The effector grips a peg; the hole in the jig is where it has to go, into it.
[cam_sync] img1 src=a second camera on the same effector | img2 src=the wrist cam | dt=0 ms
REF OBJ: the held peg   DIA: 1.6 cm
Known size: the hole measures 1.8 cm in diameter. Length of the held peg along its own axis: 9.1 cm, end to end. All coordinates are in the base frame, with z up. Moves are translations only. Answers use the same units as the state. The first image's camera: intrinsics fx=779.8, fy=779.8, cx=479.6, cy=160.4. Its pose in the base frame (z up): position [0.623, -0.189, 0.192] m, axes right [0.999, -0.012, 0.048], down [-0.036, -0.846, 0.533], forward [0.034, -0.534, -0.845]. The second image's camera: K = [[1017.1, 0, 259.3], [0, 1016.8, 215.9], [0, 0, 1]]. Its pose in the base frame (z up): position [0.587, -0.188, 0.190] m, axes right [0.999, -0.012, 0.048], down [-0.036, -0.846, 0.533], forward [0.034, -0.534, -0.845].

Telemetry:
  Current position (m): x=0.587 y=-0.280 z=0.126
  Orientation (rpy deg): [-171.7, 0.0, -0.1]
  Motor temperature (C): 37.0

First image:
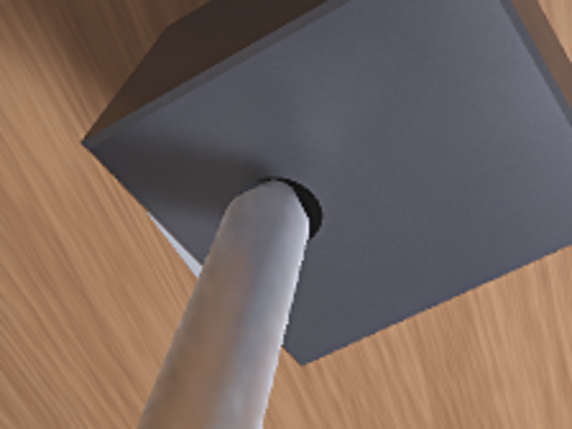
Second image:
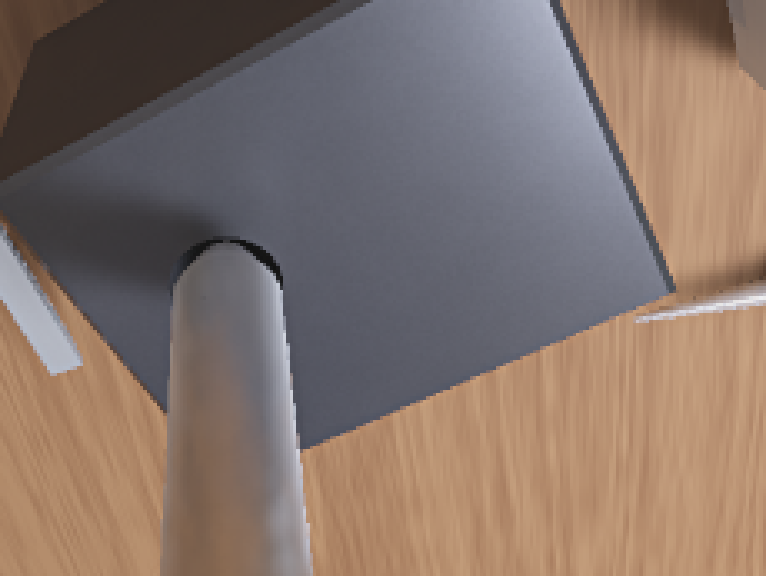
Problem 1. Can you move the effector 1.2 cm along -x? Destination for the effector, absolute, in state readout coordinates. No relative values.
x=0.575 y=-0.280 z=0.126
